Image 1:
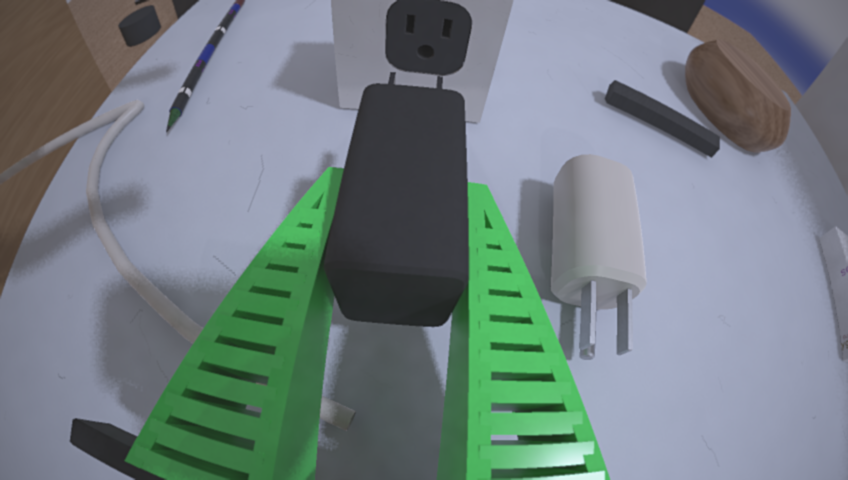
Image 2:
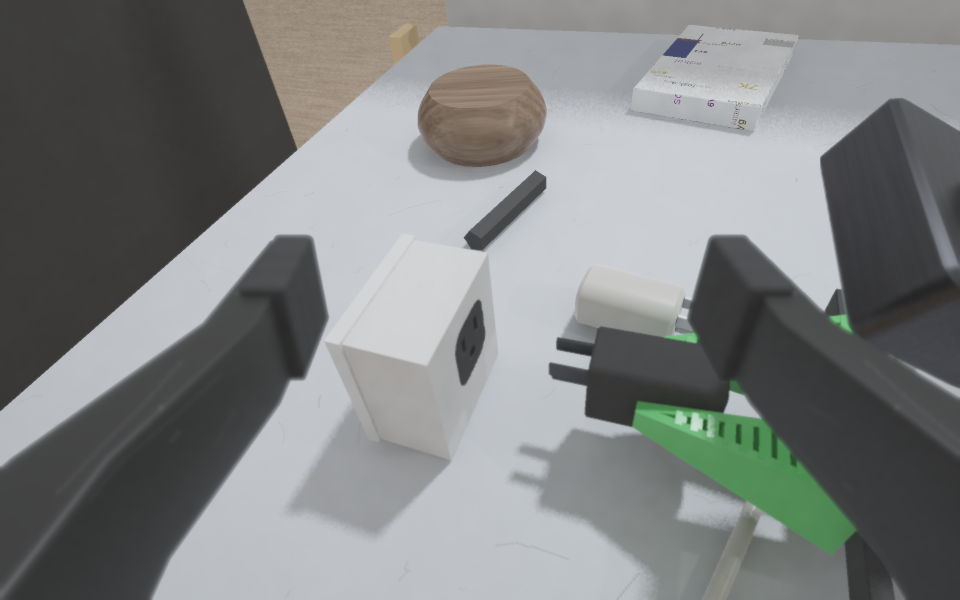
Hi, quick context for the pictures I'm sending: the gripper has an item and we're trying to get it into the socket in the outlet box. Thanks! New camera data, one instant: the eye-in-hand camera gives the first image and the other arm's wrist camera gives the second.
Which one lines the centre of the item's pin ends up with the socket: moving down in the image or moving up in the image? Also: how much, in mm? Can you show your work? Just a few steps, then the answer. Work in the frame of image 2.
Tip at [552, 364], socket at [471, 343]
Gap along the axis ≈ 34.5 mm
Pushed straight in, it lands at [470, 345]
Its miss has a component of 2.1 px down in the image
Scale that way ≈ 2.44 px/mm
Offset = 2.1 / 2.44 = 0.9 mm
Final answer: 0.9 mm up
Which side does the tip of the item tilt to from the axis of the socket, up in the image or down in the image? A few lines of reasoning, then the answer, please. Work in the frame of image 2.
Tip at [552, 364]
50 mm back along its center line: [687, 391]
If it were straight, that would be at [687, 395]
The difference has a component of 3.9 px up in the image
At about 2.77 px/mm, that's 3.9 / 2.77 = 1.4 mm
Its rear end leans asin(1.4 / 50) = 2° that way, so its tip points down in the image
Final answer: Down
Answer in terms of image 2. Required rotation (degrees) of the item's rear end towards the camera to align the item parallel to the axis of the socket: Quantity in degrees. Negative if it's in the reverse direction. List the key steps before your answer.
If it were straight, the item would be seen about 81° from end-on
It's seen about 82° from end-on
Its rear end leans 82 - 81 = 1° farther from the camera, so its tip points closer to the camera
Final answer: 1
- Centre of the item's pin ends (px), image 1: [414, 96]
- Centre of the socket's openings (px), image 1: [426, 38]
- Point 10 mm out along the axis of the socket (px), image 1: [424, 52]
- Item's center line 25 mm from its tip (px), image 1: [407, 160]
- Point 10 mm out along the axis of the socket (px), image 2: [494, 348]
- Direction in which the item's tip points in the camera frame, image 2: [-0.94, -0.16, 0.29]
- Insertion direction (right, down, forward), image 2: [-0.93, -0.19, 0.31]
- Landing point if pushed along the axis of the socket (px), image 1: [424, 38]
